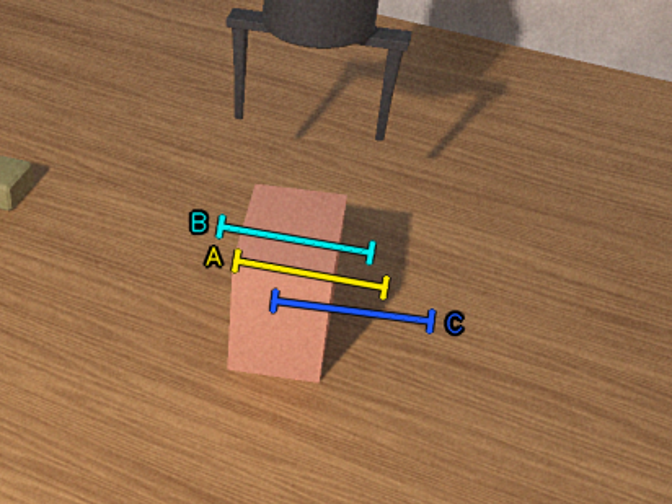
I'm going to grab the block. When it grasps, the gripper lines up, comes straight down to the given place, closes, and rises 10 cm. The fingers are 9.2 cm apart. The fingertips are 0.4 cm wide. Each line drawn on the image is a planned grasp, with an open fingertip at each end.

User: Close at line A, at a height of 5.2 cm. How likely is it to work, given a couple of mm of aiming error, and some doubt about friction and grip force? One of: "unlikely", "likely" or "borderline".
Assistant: likely
